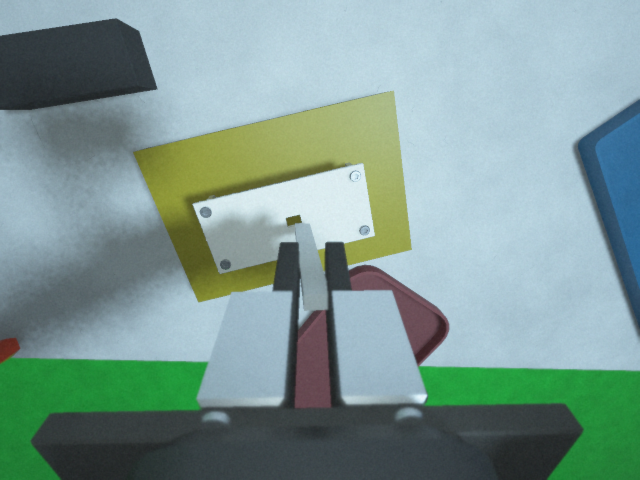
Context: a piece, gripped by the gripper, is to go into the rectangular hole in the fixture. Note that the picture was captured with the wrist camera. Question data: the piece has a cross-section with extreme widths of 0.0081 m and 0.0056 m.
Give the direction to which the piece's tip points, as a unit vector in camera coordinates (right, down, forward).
[-0.11, -0.32, 0.94]

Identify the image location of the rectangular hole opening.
[293, 221]

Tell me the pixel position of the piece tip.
[302, 228]

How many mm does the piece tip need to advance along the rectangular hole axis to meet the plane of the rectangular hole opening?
5.3 mm

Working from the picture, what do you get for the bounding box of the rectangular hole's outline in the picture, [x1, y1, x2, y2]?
[285, 214, 302, 227]

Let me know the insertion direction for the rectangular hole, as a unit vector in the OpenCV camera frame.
[-0.11, -0.37, 0.92]

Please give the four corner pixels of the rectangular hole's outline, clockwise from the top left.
[285, 217], [300, 214], [302, 224], [287, 227]

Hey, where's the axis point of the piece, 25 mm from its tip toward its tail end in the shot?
[305, 243]

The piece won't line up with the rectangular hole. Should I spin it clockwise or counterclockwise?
Spin it 13° counterclockwise.

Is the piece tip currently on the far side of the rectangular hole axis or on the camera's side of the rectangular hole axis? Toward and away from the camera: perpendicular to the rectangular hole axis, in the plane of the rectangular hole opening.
Far side

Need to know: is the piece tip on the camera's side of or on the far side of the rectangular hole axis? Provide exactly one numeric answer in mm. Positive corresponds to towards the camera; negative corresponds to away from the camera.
-3.1

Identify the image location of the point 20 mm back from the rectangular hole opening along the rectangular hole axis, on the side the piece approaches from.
[295, 233]

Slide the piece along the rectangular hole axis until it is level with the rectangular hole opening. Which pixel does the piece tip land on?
[301, 225]

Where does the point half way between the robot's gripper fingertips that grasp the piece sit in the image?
[312, 264]

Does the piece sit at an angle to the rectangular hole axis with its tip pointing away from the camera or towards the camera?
Away

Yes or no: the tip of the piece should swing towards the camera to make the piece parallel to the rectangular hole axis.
Yes

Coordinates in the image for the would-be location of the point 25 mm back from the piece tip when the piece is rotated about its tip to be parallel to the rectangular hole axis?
[305, 246]

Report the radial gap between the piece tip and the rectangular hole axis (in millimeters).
5.0
